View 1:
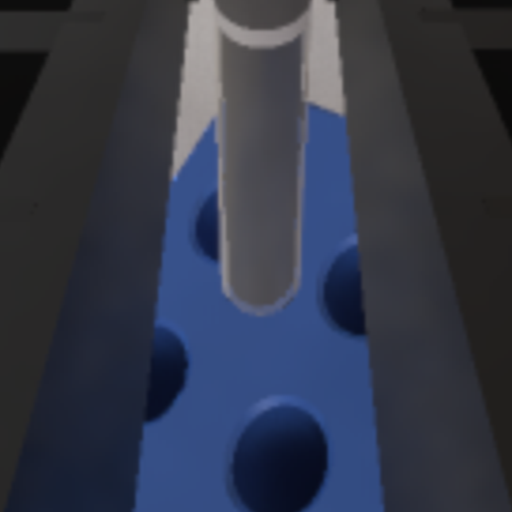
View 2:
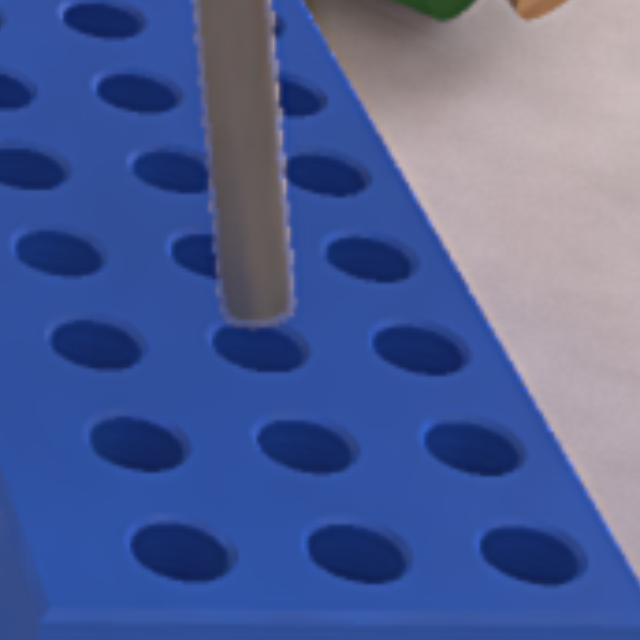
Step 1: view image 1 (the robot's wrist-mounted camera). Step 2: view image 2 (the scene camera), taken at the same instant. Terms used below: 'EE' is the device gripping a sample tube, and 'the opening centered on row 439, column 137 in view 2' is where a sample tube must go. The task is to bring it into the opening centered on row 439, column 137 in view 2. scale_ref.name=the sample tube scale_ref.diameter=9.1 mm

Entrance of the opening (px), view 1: (366, 284)
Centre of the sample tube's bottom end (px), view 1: (260, 280)
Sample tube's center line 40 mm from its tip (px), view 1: (262, 51)
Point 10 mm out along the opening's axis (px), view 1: (345, 248)
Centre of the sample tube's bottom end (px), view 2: (258, 314)
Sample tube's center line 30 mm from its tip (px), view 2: (239, 87)
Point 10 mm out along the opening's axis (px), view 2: (153, 375)
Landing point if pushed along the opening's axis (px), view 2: (221, 450)
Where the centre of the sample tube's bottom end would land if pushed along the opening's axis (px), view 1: (312, 355)
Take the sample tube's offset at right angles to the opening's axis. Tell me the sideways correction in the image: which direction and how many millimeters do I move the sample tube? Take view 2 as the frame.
Left, 10.6 mm
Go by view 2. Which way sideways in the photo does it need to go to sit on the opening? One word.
left
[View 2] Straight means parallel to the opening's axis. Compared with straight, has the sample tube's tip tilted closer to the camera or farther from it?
Closer to the camera.
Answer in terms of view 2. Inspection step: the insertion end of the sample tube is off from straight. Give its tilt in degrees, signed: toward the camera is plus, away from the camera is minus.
7°
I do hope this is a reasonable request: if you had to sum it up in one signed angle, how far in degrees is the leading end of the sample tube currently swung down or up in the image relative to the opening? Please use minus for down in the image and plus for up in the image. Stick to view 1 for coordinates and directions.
-5°
